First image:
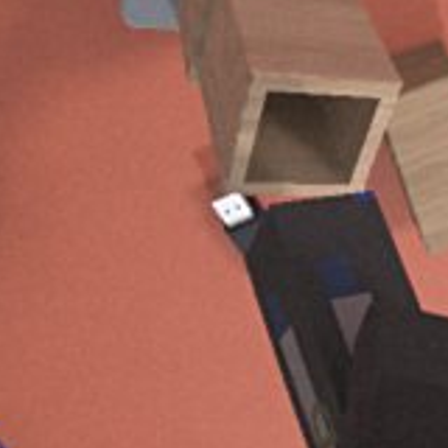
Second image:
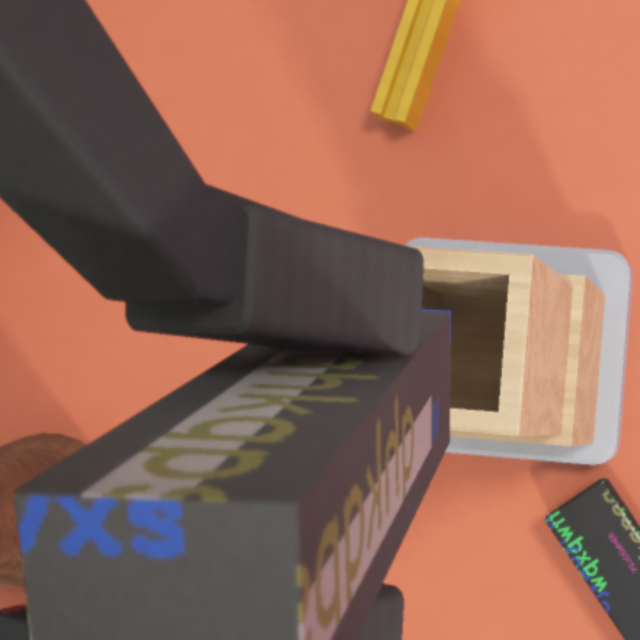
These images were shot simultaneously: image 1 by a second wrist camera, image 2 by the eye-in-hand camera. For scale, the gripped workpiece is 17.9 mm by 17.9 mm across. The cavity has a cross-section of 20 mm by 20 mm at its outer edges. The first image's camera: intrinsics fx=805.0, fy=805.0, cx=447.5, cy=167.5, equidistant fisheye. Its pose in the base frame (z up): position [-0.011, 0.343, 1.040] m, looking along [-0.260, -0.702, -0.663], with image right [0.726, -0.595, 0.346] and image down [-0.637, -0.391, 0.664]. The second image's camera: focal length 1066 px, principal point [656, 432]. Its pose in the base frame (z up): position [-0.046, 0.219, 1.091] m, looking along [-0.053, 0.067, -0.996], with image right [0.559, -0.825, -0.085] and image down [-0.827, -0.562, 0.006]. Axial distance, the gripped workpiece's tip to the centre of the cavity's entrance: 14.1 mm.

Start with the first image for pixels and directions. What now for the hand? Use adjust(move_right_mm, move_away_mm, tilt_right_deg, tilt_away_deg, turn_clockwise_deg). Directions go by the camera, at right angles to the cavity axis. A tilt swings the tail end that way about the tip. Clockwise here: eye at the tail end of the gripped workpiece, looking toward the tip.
adjust(5.1, -4.2, -1, -18, 1)
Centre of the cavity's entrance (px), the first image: [310, 141]
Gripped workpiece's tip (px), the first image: [306, 224]
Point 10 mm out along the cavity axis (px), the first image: [324, 180]
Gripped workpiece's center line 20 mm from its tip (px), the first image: [347, 336]
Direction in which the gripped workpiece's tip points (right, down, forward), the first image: [-0.38, -0.83, 0.41]
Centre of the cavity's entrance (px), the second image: [436, 338]
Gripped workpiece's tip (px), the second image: [382, 373]
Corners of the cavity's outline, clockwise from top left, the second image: [375, 265], [509, 274], [498, 412], [364, 401]
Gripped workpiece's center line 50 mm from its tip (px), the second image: [270, 502]
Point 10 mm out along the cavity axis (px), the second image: [415, 332]
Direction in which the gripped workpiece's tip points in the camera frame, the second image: [-0.05, -0.28, 0.96]
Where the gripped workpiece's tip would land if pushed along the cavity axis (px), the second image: [415, 378]
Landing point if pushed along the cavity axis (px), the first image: [288, 167]
